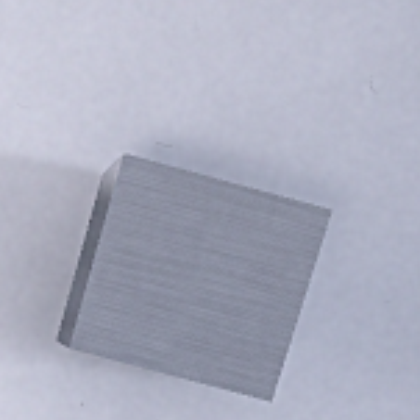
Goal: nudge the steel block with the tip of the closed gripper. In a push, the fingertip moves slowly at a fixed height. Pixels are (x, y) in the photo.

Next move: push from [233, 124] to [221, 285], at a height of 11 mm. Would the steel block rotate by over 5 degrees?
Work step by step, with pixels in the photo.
In the photo, it goes mostly down.
The center of mass is at [182, 280]. Projected to the push's height, it's at [175, 281].
The push's line passes right of the center of mass.
Pushing down, right of the center of mass, turns it clockwise.
Answer: Yes.
